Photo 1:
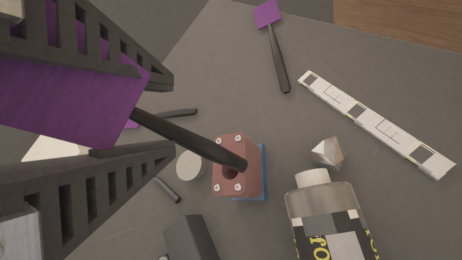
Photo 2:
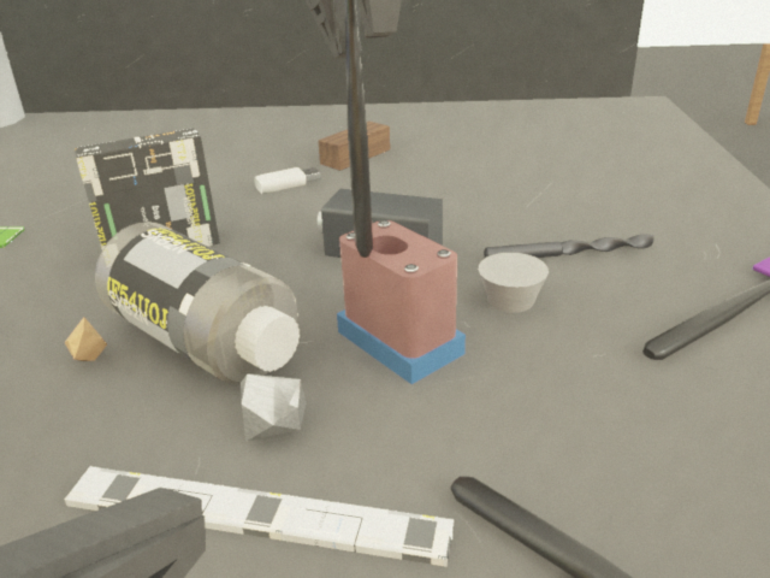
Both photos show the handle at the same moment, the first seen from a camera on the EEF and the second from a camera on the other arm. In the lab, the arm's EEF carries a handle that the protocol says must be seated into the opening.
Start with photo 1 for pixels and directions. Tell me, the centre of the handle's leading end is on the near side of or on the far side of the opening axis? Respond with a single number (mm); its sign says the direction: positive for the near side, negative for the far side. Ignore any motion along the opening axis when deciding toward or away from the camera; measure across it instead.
11
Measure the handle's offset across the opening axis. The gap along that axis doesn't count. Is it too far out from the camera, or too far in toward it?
Too far in toward the camera, 11 mm.
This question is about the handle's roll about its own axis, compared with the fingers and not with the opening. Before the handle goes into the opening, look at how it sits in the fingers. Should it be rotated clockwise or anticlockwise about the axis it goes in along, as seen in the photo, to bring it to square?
It should be rotated anticlockwise.
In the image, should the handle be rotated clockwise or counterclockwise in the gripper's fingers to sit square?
counterclockwise
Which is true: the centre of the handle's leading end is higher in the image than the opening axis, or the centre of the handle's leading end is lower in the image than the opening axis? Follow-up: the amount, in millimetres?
5 mm higher
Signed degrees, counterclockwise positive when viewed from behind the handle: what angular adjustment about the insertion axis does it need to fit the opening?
+26
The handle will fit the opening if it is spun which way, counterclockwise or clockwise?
counterclockwise
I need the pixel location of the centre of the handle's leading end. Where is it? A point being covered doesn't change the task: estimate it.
x=244, y=166
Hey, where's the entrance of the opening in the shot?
x=230, y=167
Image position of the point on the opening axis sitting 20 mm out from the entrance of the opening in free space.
x=217, y=162
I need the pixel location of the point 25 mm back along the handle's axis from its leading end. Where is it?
x=229, y=159
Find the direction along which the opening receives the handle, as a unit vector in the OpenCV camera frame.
[0.44, 0.34, 0.83]
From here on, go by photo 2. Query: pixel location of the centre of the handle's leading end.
x=364, y=253
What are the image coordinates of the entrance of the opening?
x=387, y=244
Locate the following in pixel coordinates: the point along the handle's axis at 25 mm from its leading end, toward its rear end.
x=361, y=198
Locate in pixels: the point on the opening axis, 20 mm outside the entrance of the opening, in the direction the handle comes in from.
x=386, y=201
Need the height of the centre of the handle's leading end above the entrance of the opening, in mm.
0
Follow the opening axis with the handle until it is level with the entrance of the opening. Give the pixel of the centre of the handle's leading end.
x=364, y=254
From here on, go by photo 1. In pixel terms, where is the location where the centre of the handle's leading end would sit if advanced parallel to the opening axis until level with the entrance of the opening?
x=244, y=166
